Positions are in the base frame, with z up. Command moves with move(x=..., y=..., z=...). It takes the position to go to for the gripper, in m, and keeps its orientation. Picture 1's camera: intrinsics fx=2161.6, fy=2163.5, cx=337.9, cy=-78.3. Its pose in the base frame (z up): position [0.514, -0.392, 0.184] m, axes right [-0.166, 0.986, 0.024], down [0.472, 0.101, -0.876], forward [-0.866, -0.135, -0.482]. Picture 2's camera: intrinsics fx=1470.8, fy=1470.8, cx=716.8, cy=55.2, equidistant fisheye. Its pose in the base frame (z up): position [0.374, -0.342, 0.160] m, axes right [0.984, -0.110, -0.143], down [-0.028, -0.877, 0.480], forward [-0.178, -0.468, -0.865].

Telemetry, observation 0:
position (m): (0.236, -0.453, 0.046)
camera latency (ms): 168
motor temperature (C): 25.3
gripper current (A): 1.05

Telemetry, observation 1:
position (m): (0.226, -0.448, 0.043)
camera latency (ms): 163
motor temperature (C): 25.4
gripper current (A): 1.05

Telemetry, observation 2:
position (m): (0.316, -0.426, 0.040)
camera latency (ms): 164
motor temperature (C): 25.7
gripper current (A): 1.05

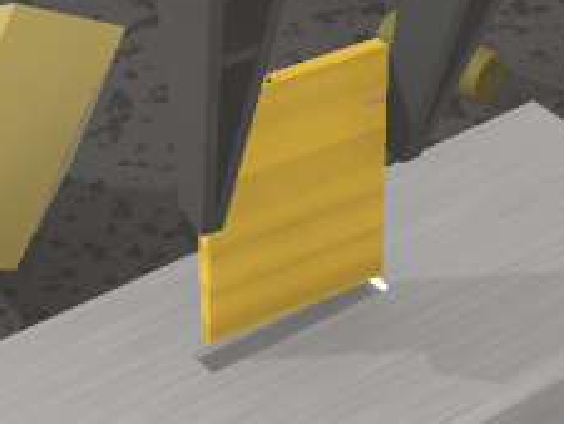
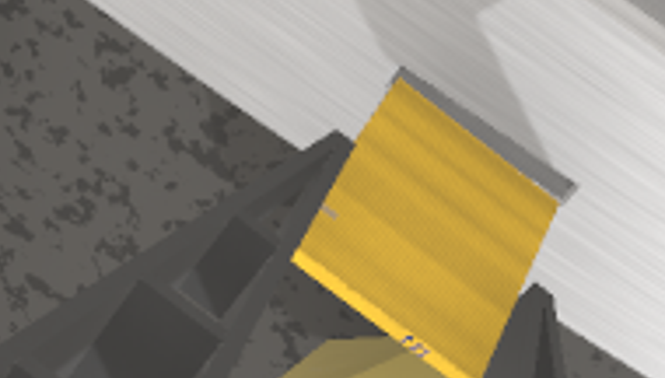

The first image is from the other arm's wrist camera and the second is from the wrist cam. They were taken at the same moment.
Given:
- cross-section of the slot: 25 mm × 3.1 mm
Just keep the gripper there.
move(x=0.316, y=-0.426, z=0.040)
